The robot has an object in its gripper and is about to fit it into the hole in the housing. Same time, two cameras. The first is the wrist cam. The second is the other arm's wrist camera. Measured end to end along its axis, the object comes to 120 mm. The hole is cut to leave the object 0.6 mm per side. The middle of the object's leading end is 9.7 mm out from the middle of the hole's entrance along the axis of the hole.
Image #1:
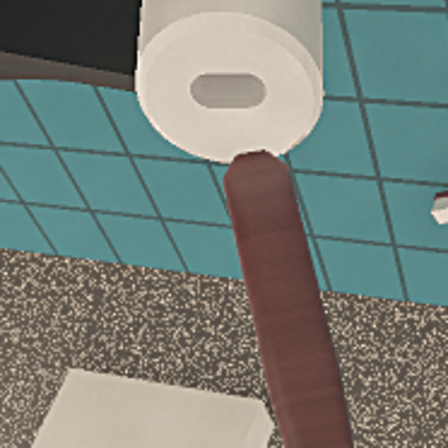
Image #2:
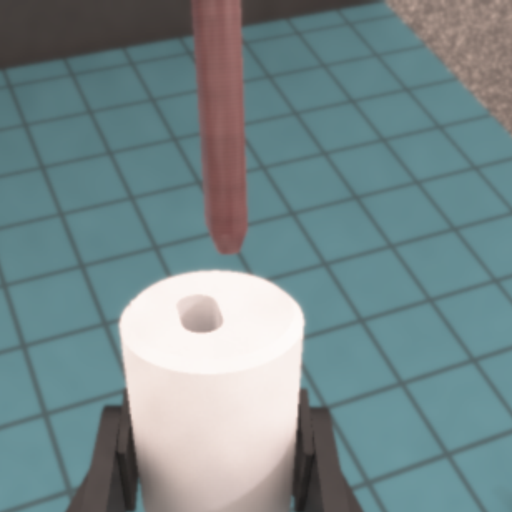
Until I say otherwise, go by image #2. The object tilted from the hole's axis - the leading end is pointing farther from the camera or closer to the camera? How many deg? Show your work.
If it were straight, the object would be seen about 63° from end-on
It's seen about 74° from end-on
Its tail end leans 74 - 63 = 11° farther from the camera, so its leading end points closer to the camera
=> 11° closer
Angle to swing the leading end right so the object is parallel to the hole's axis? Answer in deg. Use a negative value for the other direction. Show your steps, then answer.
Leading end at [227, 248]
30 mm back along its center line: [217, 52]
If it were straight, that would be at [224, 57]
The difference has a component of 5.9 px left
At about 6.82 px/mm, that's 5.9 / 6.82 = 0.9 mm
Its tail end leans asin(0.9 / 30) = 2° that way, so its leading end points right
=> -2
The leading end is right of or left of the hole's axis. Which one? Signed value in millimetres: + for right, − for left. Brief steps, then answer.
Leading end at [227, 248], hole at [199, 313]
Gap along the axis ≈ 9.7 mm
Pushed straight in, it lands at [227, 298]
Its miss has a component of 28.8 px right
Scale that way ≈ 5.68 px/mm
Offset = 28.8 / 5.68 = 5.1 mm
=> 5.1
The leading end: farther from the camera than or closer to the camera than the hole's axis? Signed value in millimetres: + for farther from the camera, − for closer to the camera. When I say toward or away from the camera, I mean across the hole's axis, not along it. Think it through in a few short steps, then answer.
Image #2: leading end at [227, 248], hole at [199, 313]
Image #1: leading end at [252, 159], hole at [228, 91]
Let g be the gap along the axis, d the offset away from image #2's camera, and s the offset to the right in image #2
s ≈ 5.1 mm
In image #2 it looks 10.6 mm out along the axis: 0.85 g + 0.53 d - 0.01 s = 10.6
In image #1 it looks 4.5 mm across the axis (right is positive): 1.0 d - 0.03 s = 4.5
Solving: g = 9.6 mm, d = 4.7 mm
=> 4.7
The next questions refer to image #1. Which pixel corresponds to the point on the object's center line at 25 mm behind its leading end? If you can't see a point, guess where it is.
[279, 274]
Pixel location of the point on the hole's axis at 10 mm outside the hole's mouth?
[226, 135]
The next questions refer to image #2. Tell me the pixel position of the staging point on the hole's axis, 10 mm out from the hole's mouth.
[197, 261]
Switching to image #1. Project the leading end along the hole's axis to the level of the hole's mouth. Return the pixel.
[253, 117]
